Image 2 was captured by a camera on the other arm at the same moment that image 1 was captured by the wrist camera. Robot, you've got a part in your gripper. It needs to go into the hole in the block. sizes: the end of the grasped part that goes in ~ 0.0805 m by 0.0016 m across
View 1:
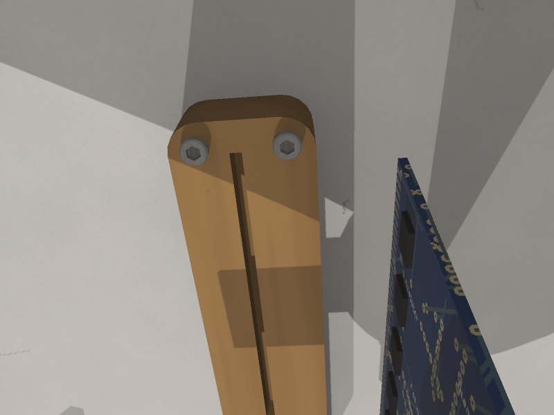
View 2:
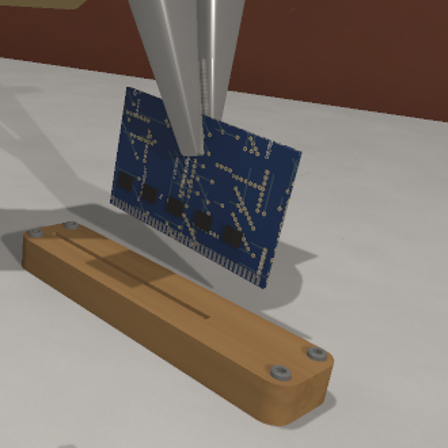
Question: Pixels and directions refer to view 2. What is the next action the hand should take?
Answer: Tilt the part's rear end 2.7° to the left and 2.9° away from the viewer, pivoting on its leading end. Shift the part 19.8 mm to the left and 23.0 mm toward the viewer. Then guide it straight in.
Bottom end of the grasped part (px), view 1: x=390, y=315
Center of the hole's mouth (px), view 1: x=256, y=310
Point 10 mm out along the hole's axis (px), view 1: x=253, y=342
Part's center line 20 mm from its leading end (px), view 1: x=408, y=395
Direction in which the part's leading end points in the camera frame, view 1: [0.02, -0.57, 0.82]
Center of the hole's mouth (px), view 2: x=122, y=270
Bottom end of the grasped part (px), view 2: x=179, y=241
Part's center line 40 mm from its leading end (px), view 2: x=199, y=141
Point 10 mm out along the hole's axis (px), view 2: x=124, y=244
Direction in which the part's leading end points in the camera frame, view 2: [-0.12, 0.89, 0.44]
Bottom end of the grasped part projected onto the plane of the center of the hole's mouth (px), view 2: x=178, y=252
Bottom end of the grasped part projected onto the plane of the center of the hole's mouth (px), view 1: x=386, y=301
